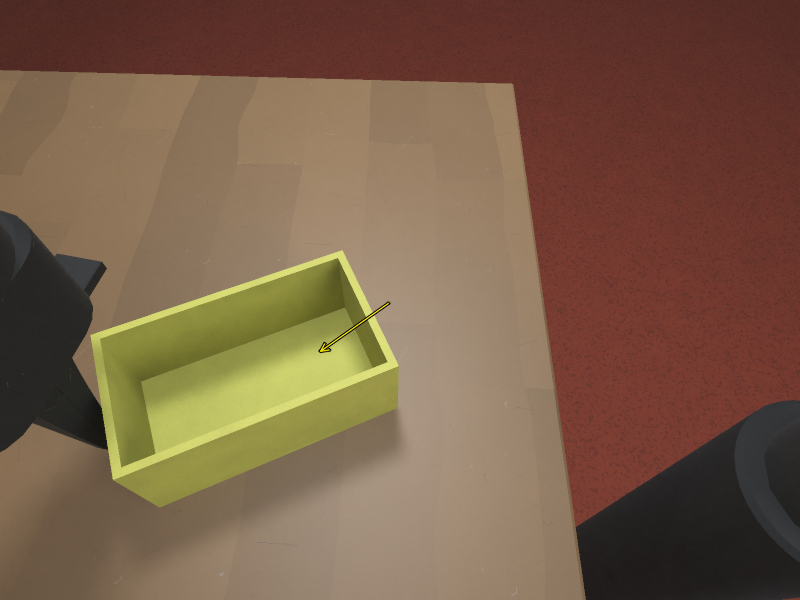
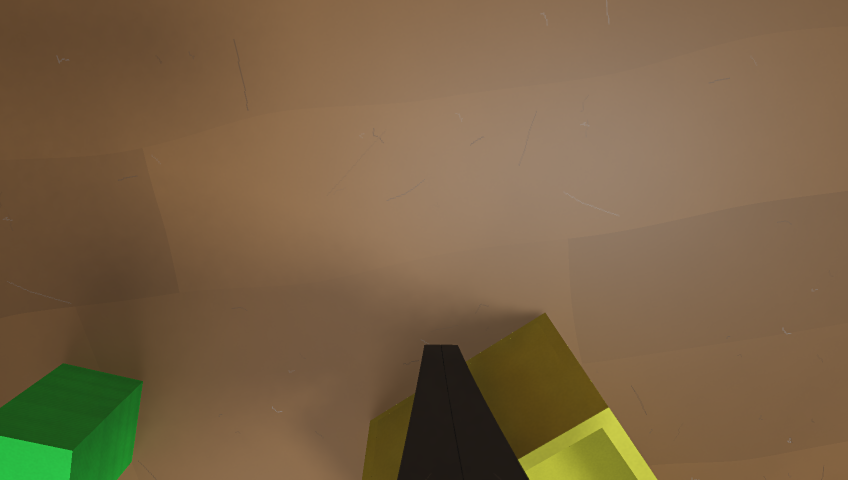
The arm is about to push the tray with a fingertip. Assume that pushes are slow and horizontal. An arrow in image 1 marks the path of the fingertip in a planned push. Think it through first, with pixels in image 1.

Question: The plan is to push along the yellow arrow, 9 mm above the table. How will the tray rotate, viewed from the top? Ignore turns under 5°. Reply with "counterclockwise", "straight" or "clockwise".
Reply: Center of mass: [256, 378]
Path: [388, 303] to [320, 351]
Looking along the push, its line passes 2 mm left of the center of mass.
That leaves almost no lever to turn it.
Answer: straight
